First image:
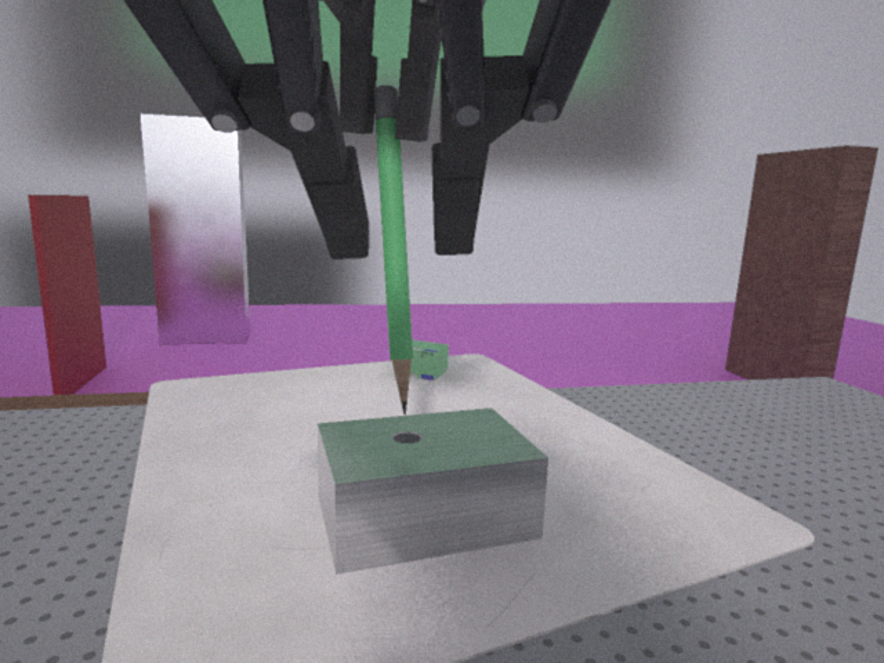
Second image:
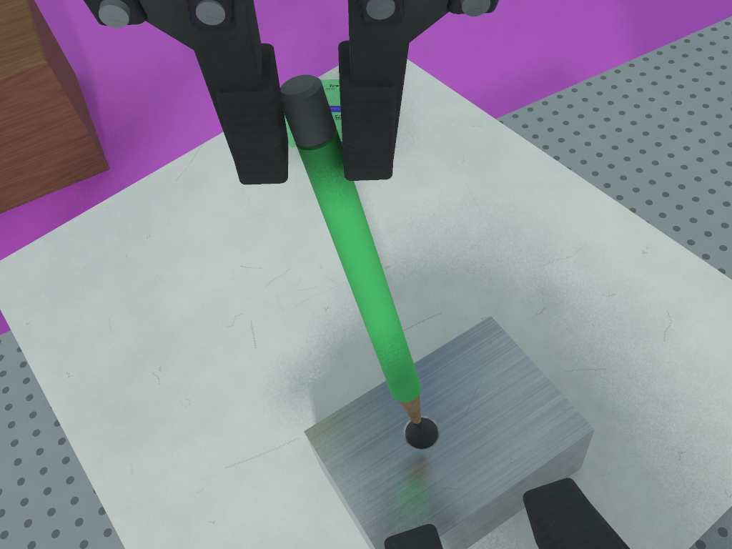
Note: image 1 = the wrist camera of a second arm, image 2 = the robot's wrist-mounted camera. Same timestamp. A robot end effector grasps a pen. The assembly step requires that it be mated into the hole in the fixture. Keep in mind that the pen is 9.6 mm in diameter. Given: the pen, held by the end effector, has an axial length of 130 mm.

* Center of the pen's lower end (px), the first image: (404, 414)
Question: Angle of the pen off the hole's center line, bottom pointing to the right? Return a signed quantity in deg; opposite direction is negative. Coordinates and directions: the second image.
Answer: 7
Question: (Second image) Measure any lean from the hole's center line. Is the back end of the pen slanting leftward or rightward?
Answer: It slants leftward.
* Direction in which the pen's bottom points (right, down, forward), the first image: [0.06, 1.00, 0.04]
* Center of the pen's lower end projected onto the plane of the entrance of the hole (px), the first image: (404, 441)
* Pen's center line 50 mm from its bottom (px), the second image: (386, 333)
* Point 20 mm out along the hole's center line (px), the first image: (408, 391)
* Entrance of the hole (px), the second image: (421, 432)
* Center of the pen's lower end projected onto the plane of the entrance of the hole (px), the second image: (422, 443)
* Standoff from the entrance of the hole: 11.6 mm
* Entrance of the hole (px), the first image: (407, 437)
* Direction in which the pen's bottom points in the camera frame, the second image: [0.25, 0.69, 0.68]
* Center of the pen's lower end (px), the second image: (420, 429)
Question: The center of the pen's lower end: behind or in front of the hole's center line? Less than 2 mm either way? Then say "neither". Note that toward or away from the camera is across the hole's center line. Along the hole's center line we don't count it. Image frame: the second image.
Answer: In front
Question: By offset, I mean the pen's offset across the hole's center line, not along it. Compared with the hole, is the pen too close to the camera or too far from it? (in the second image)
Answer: Too close
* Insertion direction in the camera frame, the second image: [0.12, 0.59, 0.80]
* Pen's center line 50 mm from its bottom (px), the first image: (397, 291)
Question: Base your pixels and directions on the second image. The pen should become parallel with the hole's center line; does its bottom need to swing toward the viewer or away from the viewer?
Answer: Away
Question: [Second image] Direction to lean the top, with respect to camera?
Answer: Toward the camera.
